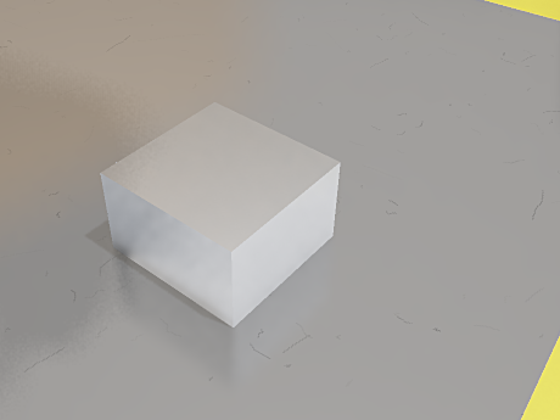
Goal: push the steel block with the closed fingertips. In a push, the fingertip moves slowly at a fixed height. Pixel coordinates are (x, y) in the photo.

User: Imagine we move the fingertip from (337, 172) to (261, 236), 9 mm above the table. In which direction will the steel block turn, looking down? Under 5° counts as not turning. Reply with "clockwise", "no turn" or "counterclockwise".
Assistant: clockwise
